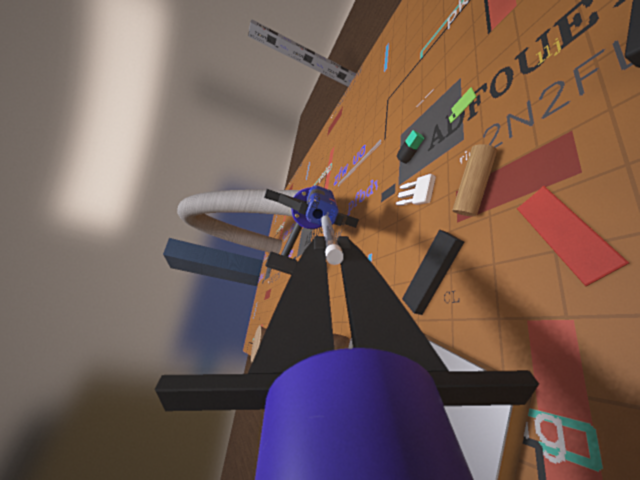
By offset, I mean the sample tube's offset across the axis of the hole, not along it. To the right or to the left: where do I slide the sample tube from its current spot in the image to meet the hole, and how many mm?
To the left, 6.5 mm
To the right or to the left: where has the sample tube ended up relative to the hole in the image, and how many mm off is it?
To the right, 6.5 mm
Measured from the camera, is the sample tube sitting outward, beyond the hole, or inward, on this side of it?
Outward
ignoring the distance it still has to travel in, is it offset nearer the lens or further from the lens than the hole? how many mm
further from the lens, 3.0 mm
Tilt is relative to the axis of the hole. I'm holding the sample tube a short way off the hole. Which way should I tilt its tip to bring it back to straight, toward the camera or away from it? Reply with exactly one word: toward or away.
toward
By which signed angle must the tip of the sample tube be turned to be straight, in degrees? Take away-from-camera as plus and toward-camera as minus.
-5.9°
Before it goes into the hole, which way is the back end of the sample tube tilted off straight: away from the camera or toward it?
The back end is tilted 5.9° toward the camera.
